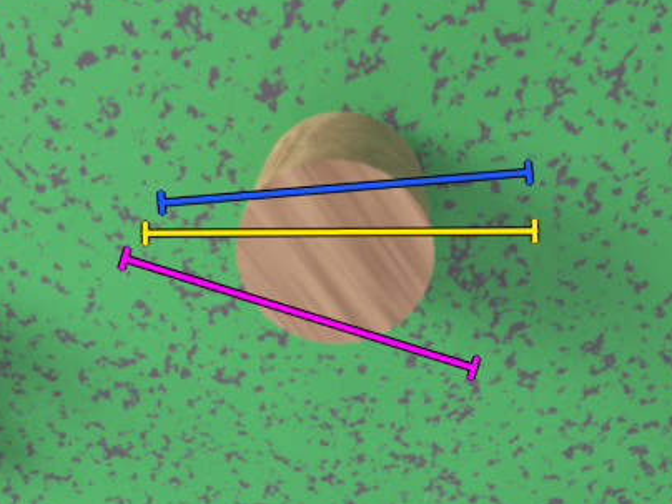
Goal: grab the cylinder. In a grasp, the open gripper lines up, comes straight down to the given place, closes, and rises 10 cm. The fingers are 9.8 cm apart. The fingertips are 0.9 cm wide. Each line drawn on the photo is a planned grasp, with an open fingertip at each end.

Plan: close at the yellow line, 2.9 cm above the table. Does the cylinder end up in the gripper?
Yes.
